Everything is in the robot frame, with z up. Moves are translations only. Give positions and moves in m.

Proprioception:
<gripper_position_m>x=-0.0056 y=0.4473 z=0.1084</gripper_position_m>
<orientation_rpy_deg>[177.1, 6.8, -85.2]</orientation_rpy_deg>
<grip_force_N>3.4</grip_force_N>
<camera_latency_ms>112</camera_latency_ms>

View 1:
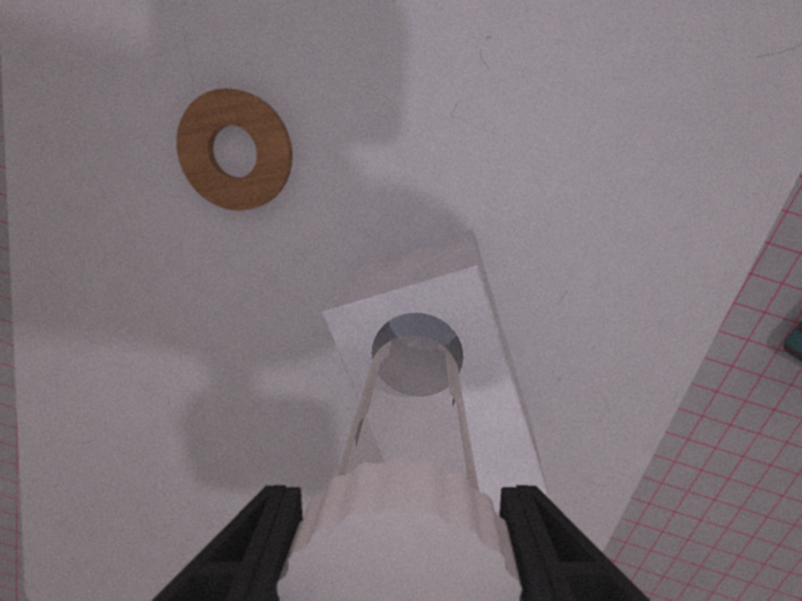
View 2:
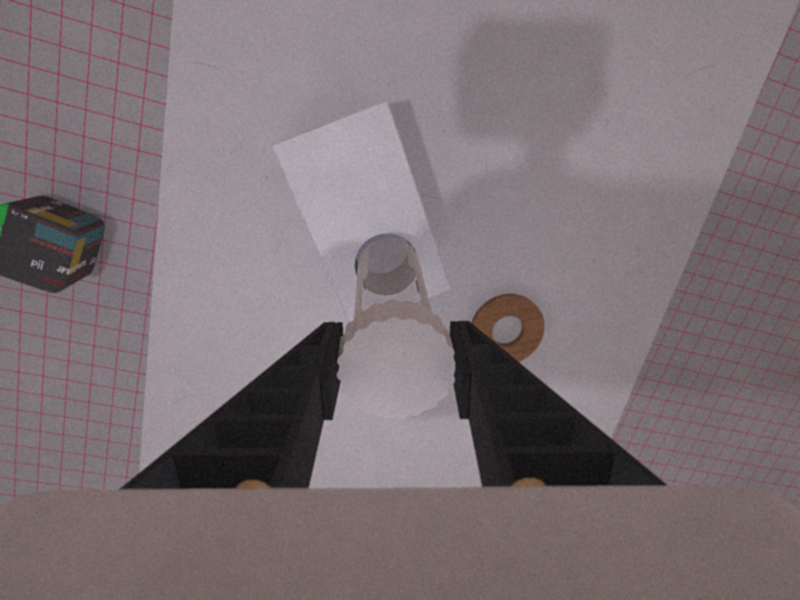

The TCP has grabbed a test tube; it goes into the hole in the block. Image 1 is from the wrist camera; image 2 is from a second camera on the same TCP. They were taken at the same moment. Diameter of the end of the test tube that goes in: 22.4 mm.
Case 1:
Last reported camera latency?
112 ms
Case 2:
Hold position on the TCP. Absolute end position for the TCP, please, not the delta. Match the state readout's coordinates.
x=-0.0056 y=0.4473 z=0.1084
